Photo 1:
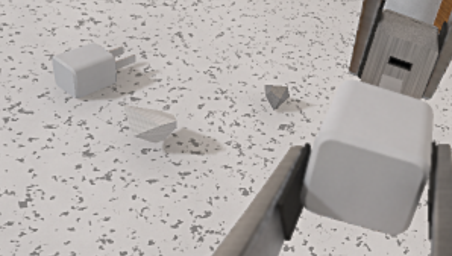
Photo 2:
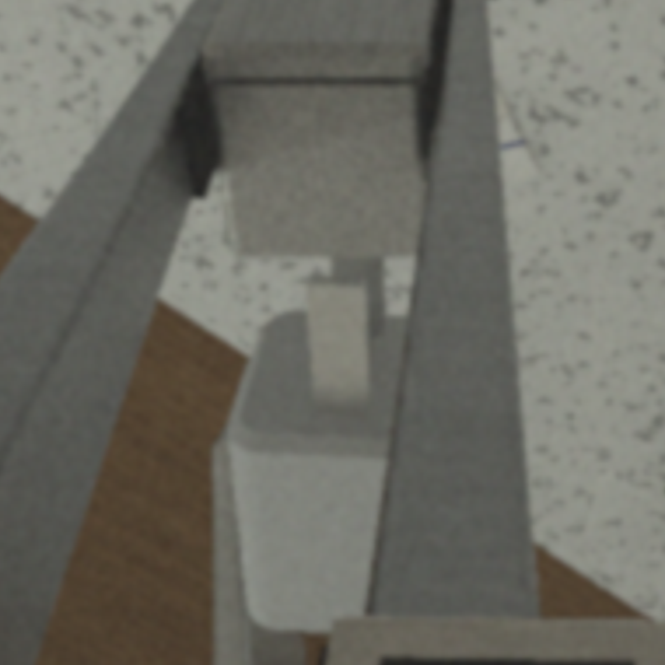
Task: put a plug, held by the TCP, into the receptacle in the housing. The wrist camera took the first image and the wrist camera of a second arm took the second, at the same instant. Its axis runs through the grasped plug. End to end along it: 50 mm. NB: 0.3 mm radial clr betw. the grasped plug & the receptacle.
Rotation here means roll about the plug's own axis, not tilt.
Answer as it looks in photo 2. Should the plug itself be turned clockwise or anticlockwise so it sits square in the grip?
Clockwise
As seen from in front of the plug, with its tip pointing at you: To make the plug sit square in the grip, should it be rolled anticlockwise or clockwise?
Clockwise
